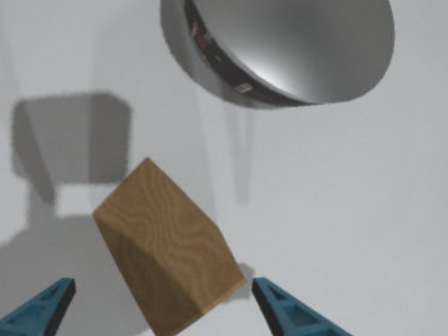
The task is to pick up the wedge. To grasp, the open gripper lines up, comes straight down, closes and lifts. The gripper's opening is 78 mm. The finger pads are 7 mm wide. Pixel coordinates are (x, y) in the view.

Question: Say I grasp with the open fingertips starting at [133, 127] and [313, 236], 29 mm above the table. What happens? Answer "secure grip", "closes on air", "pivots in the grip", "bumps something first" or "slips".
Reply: closes on air
